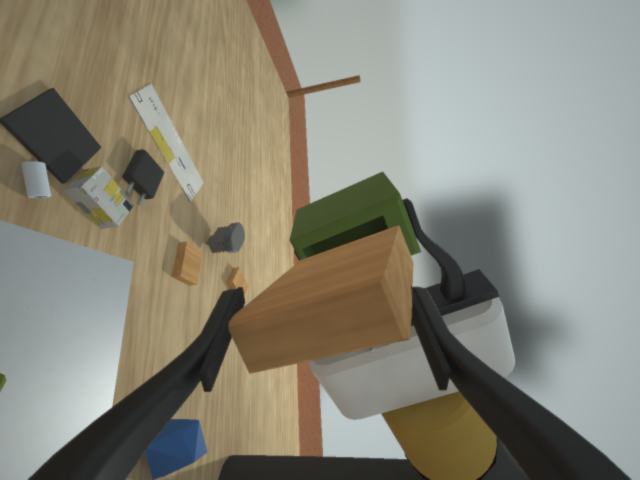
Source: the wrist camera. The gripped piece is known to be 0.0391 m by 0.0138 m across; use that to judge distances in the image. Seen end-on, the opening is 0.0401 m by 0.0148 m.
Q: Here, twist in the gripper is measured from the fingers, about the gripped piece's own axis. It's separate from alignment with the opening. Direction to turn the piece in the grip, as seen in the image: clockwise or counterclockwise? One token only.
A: clockwise

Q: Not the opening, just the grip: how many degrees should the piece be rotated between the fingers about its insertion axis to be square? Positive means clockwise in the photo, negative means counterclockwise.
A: 22.7°

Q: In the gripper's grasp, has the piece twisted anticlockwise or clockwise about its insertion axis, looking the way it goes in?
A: Anticlockwise

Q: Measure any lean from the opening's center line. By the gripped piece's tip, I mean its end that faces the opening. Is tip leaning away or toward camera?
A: away

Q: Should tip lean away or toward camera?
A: toward

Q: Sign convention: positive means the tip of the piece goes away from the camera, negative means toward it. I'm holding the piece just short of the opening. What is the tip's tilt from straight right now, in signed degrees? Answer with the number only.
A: 13.9

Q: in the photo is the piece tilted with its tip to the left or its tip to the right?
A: right

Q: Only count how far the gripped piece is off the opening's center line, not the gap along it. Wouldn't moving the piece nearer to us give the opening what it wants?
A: No

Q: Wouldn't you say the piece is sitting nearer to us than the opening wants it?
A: Yes

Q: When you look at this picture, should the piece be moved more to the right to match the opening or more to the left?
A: left

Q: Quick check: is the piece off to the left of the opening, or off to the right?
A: It's off to the right.
